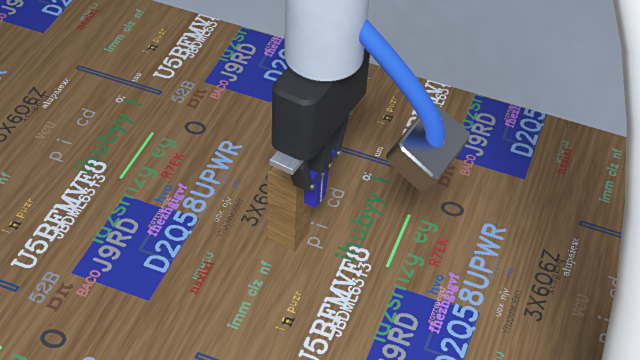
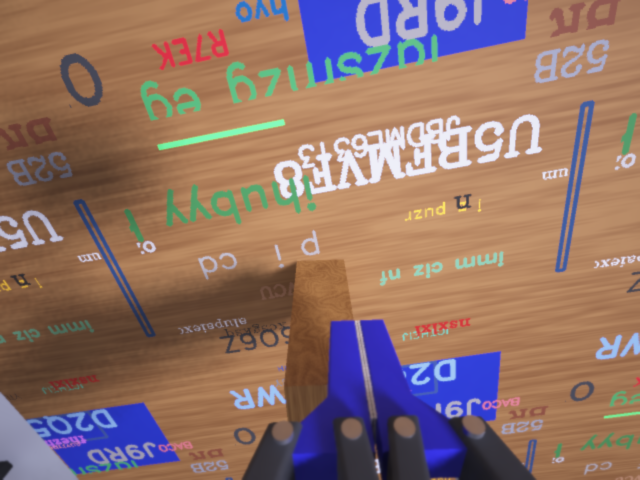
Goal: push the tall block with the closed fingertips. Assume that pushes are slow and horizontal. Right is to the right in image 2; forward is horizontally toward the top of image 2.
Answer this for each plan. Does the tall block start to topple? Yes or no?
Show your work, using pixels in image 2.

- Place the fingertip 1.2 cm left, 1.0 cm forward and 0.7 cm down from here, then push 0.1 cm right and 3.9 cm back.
Center of mass: (322, 329)
Path: (320, 295) to (323, 375)
The push is 7.2 cm up, and the edge of the base is 1.4 cm past the center of mass.
Tipping takes table friction over about 0.2, and most tables have more.
Answer: Yes
